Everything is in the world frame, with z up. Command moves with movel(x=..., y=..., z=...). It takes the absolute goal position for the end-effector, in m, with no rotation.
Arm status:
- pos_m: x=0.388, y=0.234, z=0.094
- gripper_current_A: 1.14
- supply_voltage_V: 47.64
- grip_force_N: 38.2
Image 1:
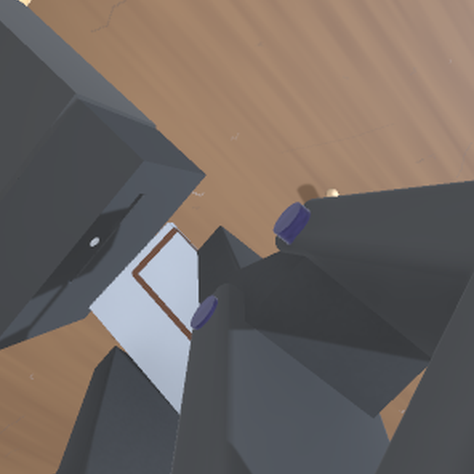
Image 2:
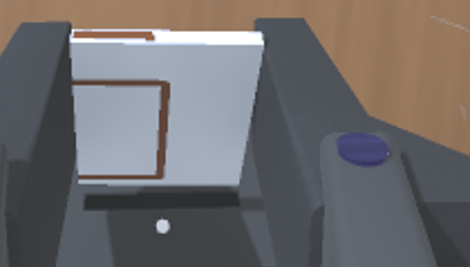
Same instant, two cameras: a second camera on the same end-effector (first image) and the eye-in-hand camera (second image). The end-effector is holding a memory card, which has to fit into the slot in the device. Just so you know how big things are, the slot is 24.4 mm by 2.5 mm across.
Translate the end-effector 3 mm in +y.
movel(x=0.388, y=0.237, z=0.094)
